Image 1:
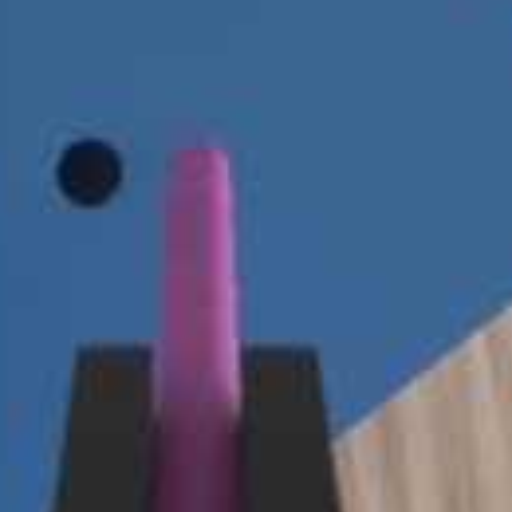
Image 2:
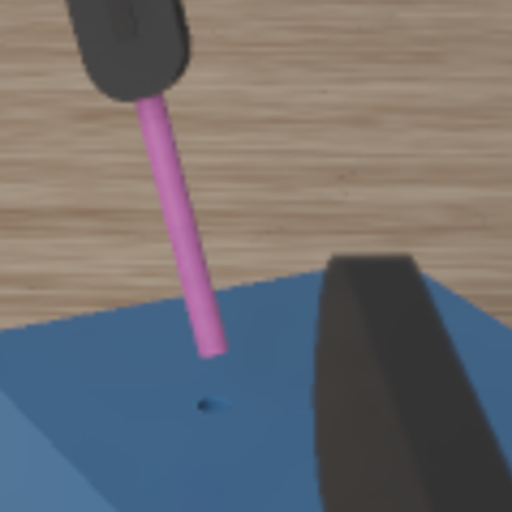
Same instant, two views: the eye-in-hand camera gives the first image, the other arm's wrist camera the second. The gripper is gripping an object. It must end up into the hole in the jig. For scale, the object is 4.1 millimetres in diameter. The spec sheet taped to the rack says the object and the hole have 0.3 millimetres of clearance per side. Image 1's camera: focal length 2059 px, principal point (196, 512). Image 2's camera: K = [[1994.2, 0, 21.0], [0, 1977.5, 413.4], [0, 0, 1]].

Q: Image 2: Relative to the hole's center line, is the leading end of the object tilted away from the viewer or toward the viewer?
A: Toward

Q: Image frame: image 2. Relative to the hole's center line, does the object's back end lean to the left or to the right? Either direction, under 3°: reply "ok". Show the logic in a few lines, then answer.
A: Leading end at (214, 352)
30 mm back along its center line: (160, 143)
If it were straight, that would be at (222, 148)
The difference has a component of 62.6 px to the left
At about 7.49 px/mm, that's 62.6 / 7.49 = 8.4 mm
Its back end leans asin(8.4 / 30) = 16° that way, so its leading end points to the right
=> Left

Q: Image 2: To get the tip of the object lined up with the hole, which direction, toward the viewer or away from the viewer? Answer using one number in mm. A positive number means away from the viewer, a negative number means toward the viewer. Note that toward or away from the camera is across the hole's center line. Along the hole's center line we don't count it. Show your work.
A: Leading end at (214, 352), hole at (213, 404)
Gap along the axis ≈ 10.8 mm
Pushed straight in, it lands at (211, 420)
Its miss has a component of 16.2 px toward the viewer
Scale that way ≈ 3.19 px/mm
Offset = 16.2 / 3.19 = 5.1 mm
=> +5.1
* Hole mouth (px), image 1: (89, 172)
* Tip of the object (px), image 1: (196, 171)
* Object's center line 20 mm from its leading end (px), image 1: (196, 294)
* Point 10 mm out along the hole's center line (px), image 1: (116, 178)
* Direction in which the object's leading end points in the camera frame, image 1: [0.00, -0.49, 0.87]
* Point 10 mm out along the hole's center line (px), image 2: (215, 342)
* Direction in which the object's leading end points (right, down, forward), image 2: [0.26, 0.95, 0.18]
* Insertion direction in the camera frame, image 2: [0.01, 0.89, 0.46]
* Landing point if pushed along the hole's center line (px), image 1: (161, 166)
